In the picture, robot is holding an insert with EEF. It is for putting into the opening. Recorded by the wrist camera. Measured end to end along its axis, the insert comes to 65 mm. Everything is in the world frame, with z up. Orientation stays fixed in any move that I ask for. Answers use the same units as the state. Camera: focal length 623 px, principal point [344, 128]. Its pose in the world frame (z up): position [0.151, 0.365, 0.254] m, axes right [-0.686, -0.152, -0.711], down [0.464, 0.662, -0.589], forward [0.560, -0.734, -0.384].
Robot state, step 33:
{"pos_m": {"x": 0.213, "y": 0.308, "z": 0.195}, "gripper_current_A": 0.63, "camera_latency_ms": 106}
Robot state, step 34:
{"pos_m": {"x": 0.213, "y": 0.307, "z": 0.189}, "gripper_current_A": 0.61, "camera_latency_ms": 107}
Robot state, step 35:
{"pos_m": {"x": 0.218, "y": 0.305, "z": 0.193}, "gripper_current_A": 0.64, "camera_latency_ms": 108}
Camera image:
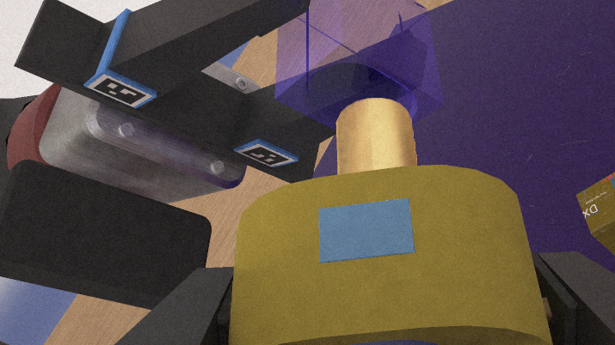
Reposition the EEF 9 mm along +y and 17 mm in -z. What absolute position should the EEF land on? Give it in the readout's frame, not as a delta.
{"x": 0.218, "y": 0.314, "z": 0.176}
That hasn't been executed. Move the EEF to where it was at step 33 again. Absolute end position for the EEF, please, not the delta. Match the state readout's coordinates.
{"x": 0.213, "y": 0.308, "z": 0.195}
